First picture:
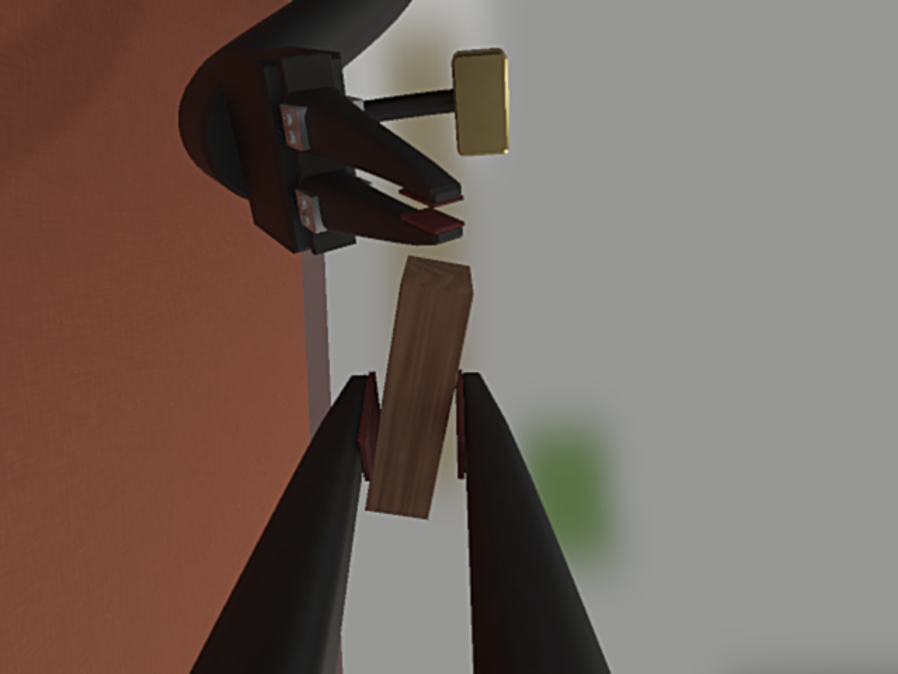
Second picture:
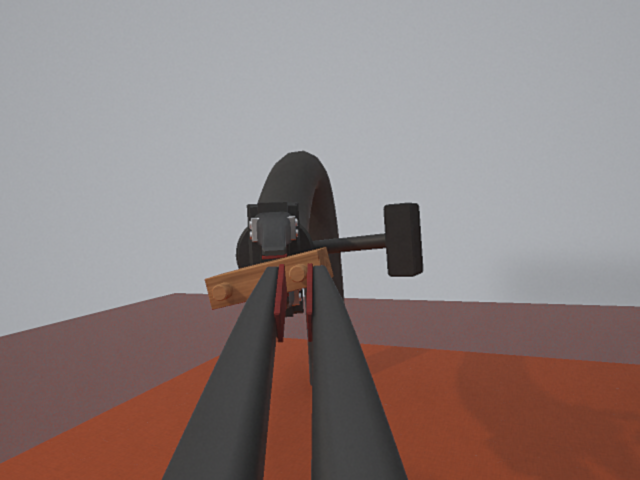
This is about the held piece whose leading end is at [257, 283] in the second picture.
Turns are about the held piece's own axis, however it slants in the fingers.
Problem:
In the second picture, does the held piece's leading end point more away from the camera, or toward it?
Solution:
Toward

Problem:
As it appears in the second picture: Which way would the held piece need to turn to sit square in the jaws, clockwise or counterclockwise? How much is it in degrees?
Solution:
Clockwise, 12 degrees

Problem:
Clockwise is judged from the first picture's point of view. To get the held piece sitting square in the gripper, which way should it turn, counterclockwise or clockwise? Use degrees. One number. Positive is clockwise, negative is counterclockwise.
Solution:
-12
